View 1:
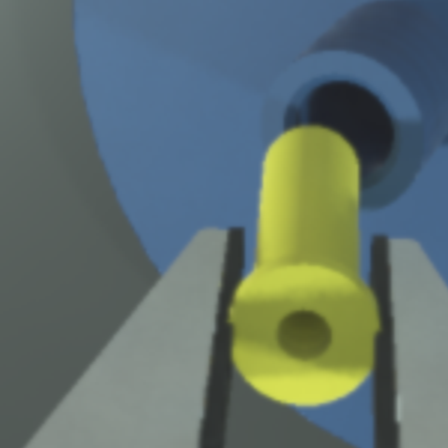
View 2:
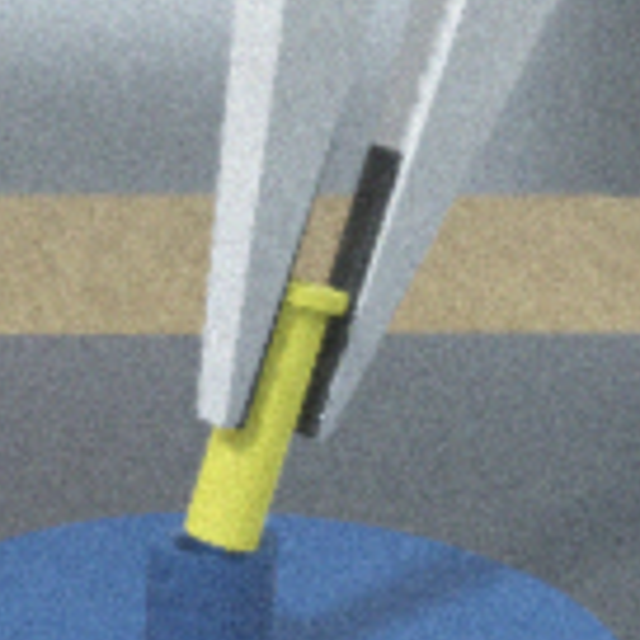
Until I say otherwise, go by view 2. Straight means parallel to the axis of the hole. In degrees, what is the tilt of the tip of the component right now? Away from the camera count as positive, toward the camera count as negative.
-9°
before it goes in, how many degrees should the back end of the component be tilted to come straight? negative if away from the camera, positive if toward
+9°
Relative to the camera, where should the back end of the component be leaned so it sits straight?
Toward the camera
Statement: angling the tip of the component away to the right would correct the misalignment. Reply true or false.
true
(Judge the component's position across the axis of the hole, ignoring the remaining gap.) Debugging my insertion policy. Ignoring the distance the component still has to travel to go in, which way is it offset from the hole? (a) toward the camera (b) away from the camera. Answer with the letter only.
a
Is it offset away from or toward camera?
Toward
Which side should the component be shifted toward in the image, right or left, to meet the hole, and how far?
Left, 0.8 mm
